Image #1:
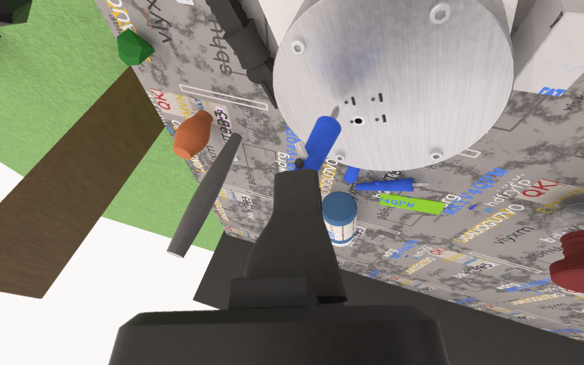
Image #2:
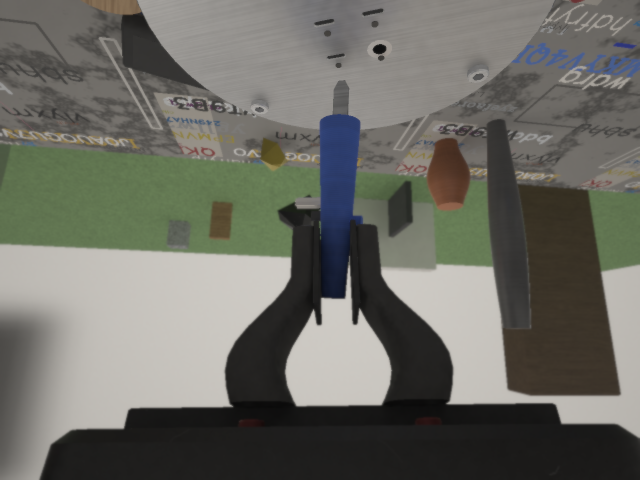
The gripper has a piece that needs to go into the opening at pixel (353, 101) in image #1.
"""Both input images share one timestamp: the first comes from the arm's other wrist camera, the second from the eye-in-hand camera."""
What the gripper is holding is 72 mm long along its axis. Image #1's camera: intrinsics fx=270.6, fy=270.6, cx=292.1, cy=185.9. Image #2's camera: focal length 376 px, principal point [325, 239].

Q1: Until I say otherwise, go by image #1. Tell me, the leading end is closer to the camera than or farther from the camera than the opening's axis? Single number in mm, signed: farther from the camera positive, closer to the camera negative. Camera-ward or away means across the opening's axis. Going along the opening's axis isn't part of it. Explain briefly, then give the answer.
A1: Image #1: leading end at [338, 107], opening at [353, 101]
Image #2: leading end at [341, 80], opening at [335, 57]
Let g be the gap along the axis, d the offset away from image #1's camera, and s the offset to the right in image #1
s ≈ -6.7 mm
In image #1 it looks 4.6 mm out along the axis: 0.66 g + 0.75 d + 0.03 s = 4.6
In image #2 it looks 2.1 mm across the axis (right is positive): 0.98 d + 0.19 s = 2.1
Solving: g = 3.4 mm, d = 3.4 mm
Final answer: 3.4
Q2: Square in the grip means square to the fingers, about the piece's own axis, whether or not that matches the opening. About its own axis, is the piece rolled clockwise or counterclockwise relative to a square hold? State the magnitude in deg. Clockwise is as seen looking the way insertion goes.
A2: Counterclockwise, 15°
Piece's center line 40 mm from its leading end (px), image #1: [309, 163]
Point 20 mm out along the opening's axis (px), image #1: [346, 128]
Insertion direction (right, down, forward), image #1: [0.29, -0.83, 0.48]
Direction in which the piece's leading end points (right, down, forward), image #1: [0.41, -0.78, 0.46]
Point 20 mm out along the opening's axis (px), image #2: [335, 112]
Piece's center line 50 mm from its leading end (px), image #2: [336, 227]
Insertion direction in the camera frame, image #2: [0.02, -0.97, 0.24]
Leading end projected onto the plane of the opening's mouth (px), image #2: [341, 72]
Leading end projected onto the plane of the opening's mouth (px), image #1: [339, 103]
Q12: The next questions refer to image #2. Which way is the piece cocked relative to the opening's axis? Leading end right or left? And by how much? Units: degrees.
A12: Right, 1°
